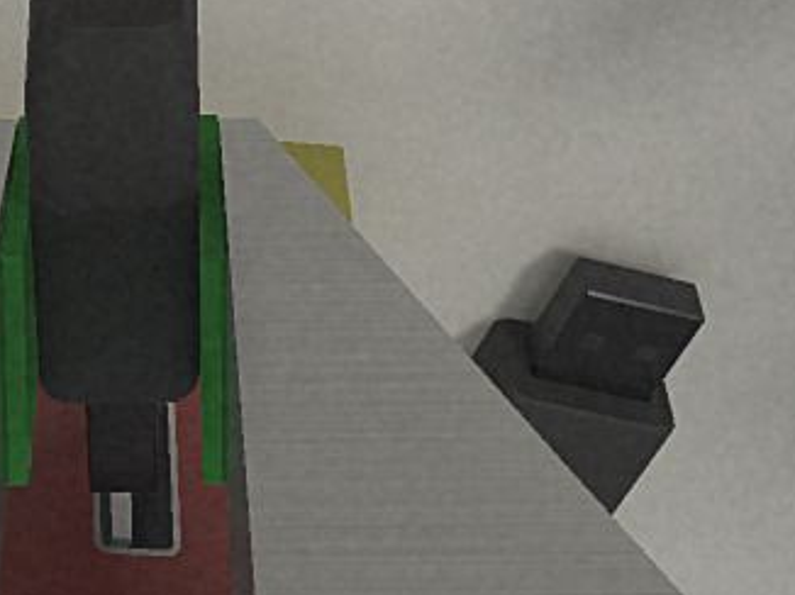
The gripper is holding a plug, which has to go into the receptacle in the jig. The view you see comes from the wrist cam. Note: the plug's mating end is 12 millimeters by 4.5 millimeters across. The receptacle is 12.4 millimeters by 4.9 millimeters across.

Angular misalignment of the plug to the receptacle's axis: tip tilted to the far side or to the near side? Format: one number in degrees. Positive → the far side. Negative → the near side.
1
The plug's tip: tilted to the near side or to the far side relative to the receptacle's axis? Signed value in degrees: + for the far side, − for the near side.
1
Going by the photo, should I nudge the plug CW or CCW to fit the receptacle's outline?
Nudge it 2° CCW.
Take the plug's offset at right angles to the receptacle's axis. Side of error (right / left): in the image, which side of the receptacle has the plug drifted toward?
Left
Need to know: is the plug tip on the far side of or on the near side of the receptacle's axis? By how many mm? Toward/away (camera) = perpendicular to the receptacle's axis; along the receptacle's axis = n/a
1.0 mm to the far side
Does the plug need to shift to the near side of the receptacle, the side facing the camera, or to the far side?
near
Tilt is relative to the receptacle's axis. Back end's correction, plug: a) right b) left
a
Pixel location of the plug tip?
(123, 421)
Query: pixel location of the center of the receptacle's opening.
(135, 471)
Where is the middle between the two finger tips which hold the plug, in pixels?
(120, 216)
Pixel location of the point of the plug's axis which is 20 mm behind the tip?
(118, 213)
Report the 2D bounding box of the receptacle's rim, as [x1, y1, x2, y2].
[98, 396, 174, 551]
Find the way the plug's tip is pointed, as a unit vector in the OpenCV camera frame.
[0.01, 0.82, 0.57]
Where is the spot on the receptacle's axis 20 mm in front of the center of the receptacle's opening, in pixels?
(176, 269)
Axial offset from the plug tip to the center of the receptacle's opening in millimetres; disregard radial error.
3.6 mm
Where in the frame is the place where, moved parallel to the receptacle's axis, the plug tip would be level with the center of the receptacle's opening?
(117, 456)
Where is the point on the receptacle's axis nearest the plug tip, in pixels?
(142, 437)
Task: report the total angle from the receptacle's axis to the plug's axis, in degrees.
8
